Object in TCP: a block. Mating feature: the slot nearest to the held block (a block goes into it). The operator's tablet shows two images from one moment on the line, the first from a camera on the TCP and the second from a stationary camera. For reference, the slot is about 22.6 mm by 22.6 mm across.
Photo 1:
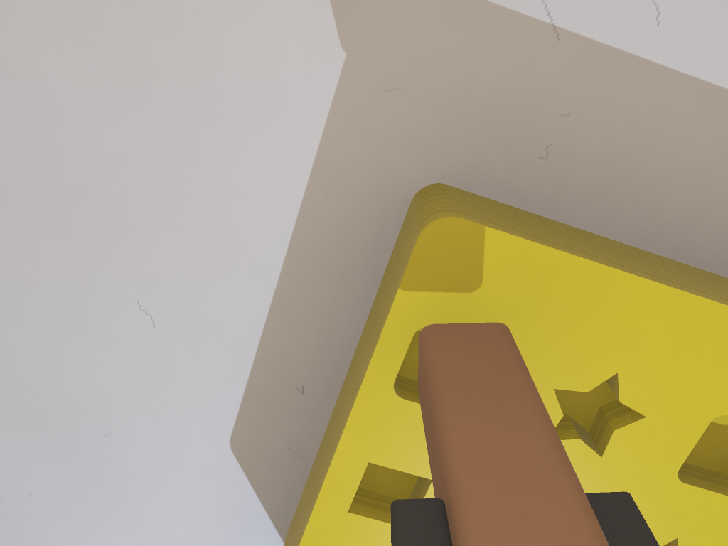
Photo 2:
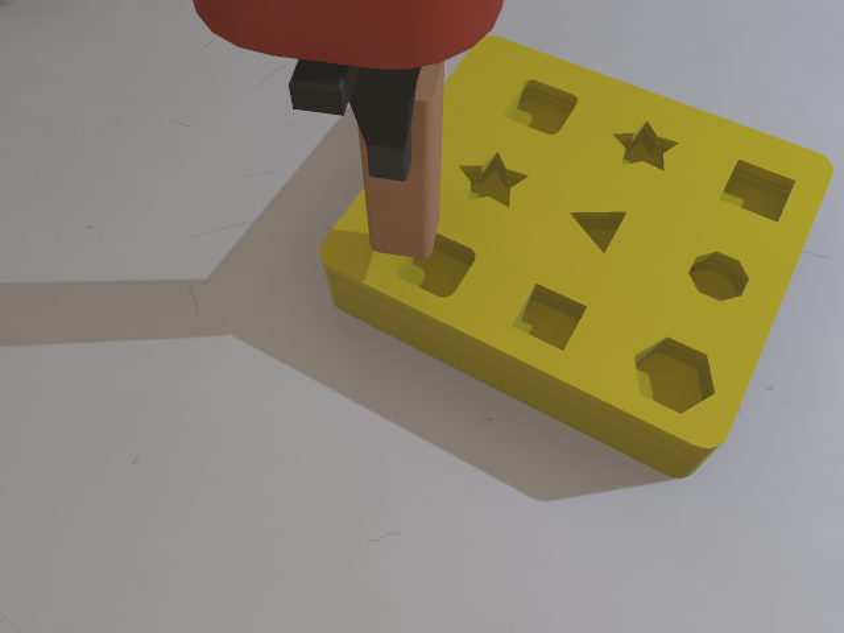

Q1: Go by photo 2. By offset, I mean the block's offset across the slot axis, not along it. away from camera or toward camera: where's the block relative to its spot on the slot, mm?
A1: away from camera, 5 mm
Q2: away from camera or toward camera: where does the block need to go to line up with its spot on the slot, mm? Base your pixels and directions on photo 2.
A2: toward camera, 5 mm
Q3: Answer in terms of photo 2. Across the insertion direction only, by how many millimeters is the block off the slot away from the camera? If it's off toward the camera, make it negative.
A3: +5 mm
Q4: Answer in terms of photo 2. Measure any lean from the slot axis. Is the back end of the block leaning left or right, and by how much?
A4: Right, 2°
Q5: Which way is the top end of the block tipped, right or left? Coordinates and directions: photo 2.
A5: It's tipped right.
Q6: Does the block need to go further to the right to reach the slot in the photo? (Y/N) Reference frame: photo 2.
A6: Y
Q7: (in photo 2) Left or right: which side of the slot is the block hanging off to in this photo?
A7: left
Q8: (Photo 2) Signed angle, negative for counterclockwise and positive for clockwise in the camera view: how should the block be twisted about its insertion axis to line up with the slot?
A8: 20°
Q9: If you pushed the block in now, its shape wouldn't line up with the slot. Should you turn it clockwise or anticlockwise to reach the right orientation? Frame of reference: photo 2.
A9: Turn it clockwise.
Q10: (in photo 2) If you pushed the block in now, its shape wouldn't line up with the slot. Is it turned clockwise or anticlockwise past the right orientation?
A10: It's turned anticlockwise past it.
